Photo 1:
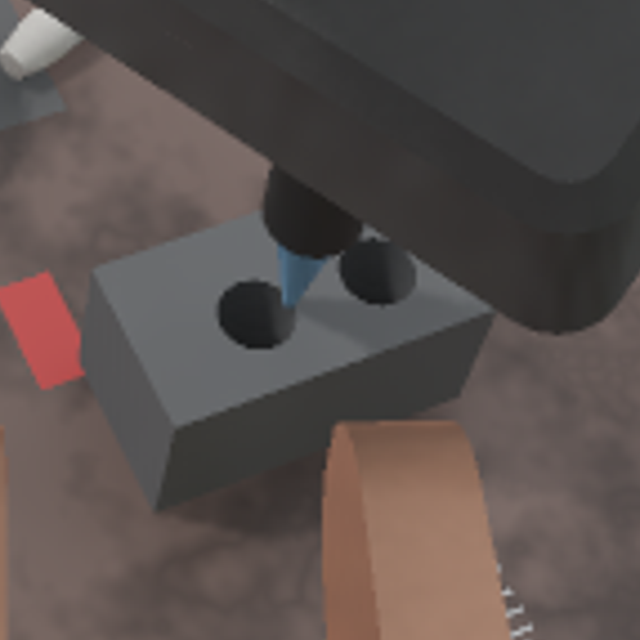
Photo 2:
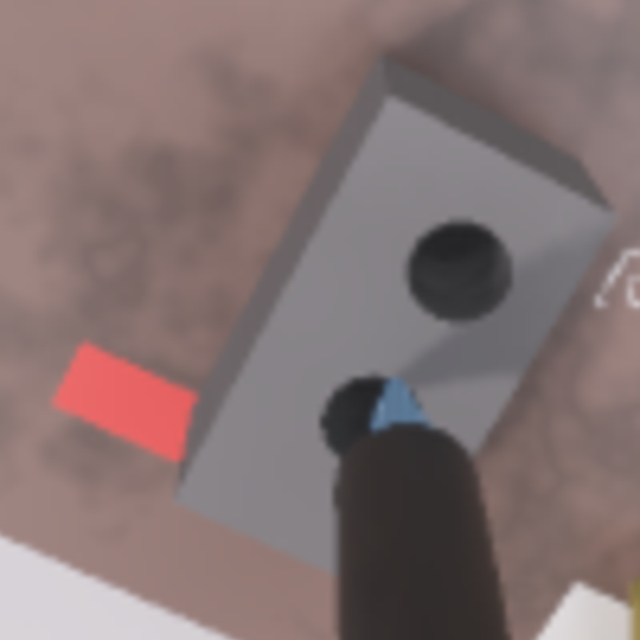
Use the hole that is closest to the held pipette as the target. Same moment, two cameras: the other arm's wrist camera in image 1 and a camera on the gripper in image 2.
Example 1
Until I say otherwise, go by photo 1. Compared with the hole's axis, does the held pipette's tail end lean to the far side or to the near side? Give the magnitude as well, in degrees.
Near side, 2 degrees

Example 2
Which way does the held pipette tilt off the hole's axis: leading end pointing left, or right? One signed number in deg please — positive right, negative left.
1

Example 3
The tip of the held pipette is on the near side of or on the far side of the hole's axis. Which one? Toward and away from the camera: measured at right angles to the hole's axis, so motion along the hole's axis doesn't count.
Far side

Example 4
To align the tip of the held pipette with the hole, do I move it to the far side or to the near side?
Near side
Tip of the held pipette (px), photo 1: [289, 301]
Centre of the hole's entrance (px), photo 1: [256, 314]
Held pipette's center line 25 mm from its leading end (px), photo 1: [316, 200]
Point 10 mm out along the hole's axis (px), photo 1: [268, 274]
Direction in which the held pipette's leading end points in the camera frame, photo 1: [-0.03, 0.56, 0.83]
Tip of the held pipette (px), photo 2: [395, 386]
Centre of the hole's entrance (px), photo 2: [372, 423]
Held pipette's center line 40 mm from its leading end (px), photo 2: [419, 596]
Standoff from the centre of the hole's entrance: 0.5 mm
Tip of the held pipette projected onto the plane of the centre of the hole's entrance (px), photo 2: [395, 384]
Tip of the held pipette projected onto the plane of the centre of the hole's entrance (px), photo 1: [288, 303]
